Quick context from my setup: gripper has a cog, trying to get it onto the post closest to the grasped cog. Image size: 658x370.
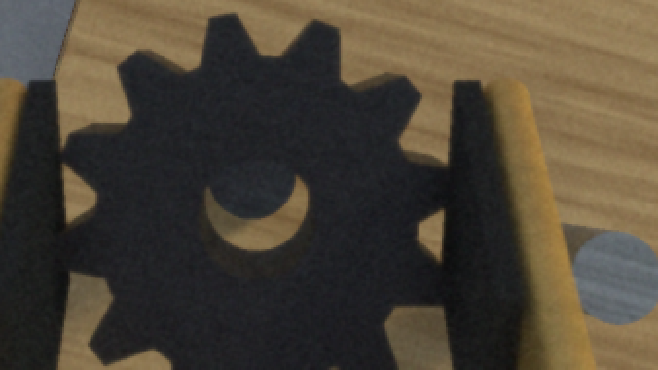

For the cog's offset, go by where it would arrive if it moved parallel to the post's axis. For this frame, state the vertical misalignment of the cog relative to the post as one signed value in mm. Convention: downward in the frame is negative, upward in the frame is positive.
-2.3 mm
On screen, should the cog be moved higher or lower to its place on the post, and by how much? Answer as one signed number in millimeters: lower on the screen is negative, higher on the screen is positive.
+2.3 mm
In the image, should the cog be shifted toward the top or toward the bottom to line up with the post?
Toward the top
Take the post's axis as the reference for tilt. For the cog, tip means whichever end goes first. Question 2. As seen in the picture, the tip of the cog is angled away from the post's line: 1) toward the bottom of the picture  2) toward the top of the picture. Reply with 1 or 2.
2
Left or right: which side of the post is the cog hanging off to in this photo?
right
